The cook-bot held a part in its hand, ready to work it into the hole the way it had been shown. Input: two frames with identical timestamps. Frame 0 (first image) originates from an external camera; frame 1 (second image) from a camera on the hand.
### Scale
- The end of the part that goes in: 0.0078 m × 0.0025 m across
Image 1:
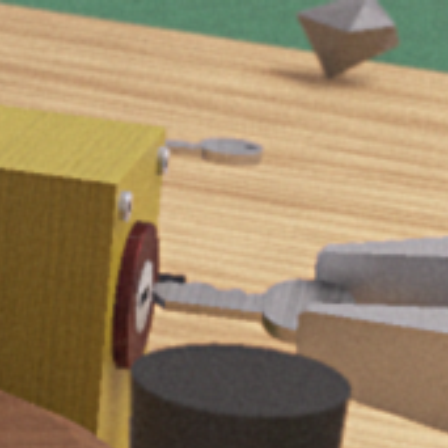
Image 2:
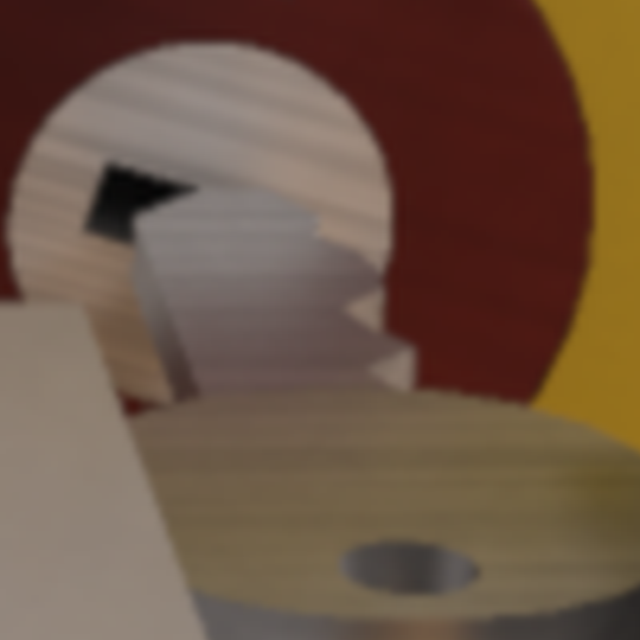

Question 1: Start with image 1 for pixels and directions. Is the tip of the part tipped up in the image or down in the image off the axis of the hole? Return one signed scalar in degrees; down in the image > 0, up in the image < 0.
1

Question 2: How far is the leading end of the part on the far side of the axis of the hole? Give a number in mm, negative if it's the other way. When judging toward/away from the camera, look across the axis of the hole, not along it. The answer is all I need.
0.4

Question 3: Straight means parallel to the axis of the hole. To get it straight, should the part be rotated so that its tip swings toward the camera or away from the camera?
Away from the camera

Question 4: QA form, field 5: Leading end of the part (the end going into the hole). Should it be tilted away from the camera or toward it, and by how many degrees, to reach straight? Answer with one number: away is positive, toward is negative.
2°

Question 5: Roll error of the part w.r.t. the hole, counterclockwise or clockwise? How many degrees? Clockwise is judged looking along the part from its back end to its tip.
17° counterclockwise
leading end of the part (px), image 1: (152, 292)
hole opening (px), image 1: (144, 296)
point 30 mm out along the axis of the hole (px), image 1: (296, 318)
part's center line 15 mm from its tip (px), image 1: (229, 302)
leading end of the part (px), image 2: (231, 222)
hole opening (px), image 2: (200, 227)
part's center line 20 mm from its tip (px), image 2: (319, 424)
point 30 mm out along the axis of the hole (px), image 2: (293, 538)
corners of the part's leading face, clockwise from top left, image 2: (200, 189), (265, 188), (262, 254), (197, 255)
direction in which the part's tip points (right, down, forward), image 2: [-0.03, -0.35, 0.93]
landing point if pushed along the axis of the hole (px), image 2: (227, 208)
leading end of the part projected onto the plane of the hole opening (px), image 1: (145, 291)

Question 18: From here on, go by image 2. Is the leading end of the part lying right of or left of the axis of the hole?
right

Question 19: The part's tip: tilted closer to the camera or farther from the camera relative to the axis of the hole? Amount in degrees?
1° closer

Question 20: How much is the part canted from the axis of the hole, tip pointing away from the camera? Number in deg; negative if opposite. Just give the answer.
-1

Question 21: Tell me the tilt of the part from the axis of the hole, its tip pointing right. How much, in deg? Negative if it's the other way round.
-2

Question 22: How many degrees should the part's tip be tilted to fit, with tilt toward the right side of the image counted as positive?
2°
